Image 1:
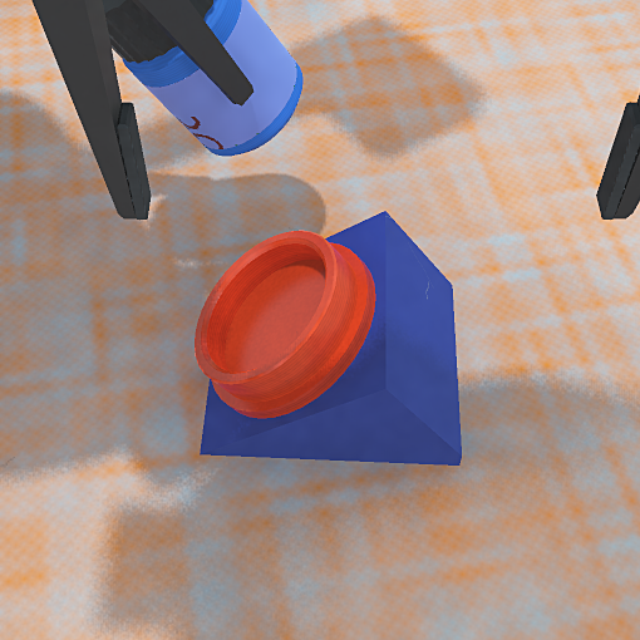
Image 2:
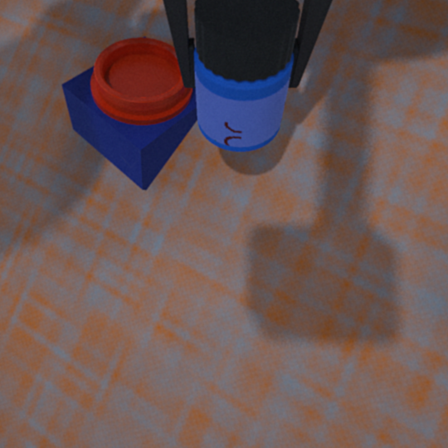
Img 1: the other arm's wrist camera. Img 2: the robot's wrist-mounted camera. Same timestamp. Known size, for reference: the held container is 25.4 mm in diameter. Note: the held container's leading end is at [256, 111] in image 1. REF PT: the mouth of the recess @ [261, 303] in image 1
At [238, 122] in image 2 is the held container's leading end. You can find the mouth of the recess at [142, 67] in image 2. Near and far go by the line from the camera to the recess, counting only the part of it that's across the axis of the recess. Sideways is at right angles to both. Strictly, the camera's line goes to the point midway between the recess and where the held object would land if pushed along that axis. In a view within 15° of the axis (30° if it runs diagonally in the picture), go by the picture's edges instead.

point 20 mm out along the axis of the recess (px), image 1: [189, 242]
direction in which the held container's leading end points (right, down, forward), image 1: [0.52, 0.44, 0.73]
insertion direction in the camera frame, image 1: [0.58, 0.49, 0.64]
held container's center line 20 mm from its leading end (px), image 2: [242, 74]
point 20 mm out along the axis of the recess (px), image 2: [140, 21]
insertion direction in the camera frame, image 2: [-0.12, 0.58, 0.80]
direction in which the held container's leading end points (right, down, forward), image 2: [0.00, 0.59, 0.81]
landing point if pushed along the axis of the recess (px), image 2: [234, 139]
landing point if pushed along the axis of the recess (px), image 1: [282, 139]
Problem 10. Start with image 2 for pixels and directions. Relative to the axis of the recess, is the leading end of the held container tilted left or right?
right
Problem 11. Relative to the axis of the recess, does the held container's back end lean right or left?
left
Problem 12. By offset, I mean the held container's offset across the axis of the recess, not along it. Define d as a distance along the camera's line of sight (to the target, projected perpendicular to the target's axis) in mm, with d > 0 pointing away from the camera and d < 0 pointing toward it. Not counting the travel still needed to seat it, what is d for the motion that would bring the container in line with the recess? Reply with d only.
29.4
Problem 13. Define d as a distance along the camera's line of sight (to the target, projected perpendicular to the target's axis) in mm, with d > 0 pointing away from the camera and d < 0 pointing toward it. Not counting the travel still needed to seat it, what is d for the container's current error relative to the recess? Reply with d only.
-29.4
